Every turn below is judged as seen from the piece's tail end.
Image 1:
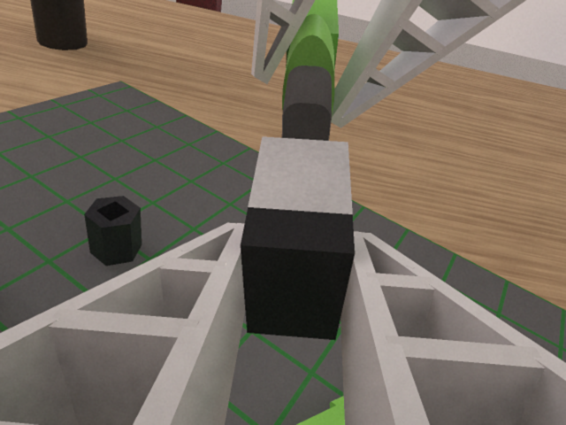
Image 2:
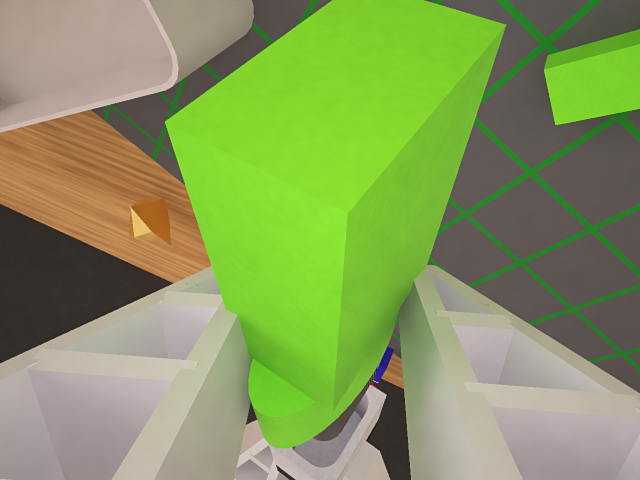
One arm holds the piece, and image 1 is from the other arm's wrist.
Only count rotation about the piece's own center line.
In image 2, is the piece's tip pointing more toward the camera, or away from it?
away

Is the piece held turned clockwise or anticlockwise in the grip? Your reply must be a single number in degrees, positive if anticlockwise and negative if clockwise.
-30
